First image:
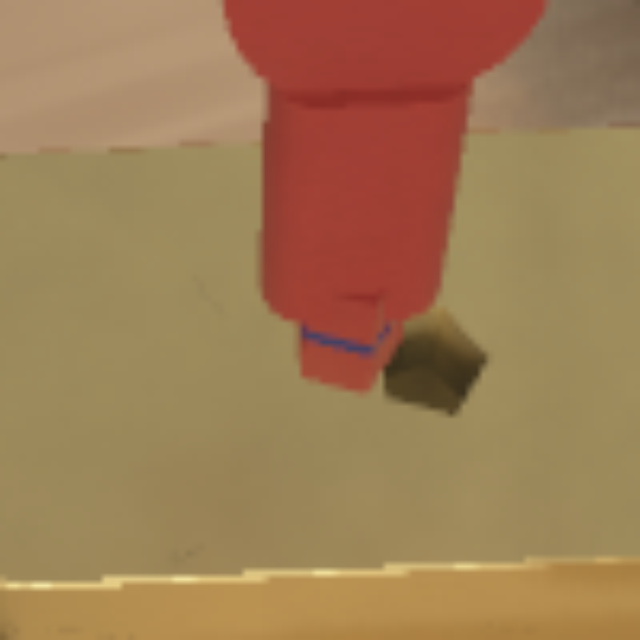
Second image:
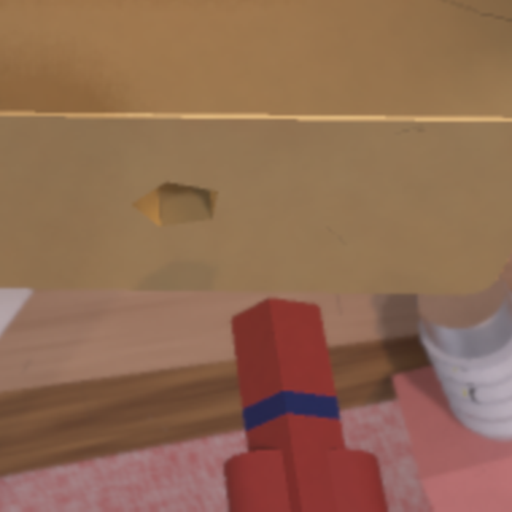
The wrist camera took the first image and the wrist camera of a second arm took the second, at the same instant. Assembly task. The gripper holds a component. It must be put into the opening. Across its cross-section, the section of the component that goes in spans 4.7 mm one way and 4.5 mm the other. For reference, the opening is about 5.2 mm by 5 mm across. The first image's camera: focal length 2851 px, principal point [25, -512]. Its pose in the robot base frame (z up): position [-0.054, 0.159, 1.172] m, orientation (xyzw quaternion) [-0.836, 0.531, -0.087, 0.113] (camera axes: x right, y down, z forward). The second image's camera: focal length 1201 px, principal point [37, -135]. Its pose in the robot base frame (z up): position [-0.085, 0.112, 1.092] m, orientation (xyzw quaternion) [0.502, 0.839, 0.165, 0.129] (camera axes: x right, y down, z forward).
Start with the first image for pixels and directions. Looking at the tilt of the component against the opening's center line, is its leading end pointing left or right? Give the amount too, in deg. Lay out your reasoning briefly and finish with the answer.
Leading end at [343, 344]
30 mm back along its center line: [373, 31]
If it were straight, that would be at [398, 31]
The difference has a component of 24.1 px left
At about 28.79 px/mm, that's 24.1 / 28.79 = 0.8 mm
Its back end leans asin(0.8 / 30) = 2° that way, so its leading end points right
=> 2 deg right
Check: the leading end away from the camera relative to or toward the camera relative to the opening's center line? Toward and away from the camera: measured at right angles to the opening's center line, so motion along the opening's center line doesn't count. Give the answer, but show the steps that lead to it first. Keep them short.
The first image: leading end at [343, 344], opening at [430, 360]
The second image: leading end at [276, 316], opening at [177, 205]
Let g be the gap along the axis, d the offset away from the first image's camera, and s the offset to the right in the first image
s ≈ -3.9 mm
In the first image it looks -0.4 mm out along the axis: 0.36 g + 0.93 d + 0.04 s = -0.4
In the second image it looks 5.9 mm out along the axis: 0.87 g + 0.44 d - 0.2 s = 5.9
Solving: g = 7.5 mm, d = -3.2 mm
=> Toward
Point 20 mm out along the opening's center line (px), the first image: [473, 181]
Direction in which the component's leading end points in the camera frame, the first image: [0.05, 0.61, 0.79]
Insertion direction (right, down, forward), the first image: [0.02, 0.61, 0.80]
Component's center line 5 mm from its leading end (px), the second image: [292, 413]
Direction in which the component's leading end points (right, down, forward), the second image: [-0.01, -0.71, 0.71]
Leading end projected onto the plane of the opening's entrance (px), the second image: [260, 190]
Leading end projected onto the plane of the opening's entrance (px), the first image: [333, 404]
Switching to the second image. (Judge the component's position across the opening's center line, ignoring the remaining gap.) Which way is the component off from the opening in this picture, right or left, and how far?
Right, 4.9 mm
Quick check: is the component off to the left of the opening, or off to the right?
It's off to the right.
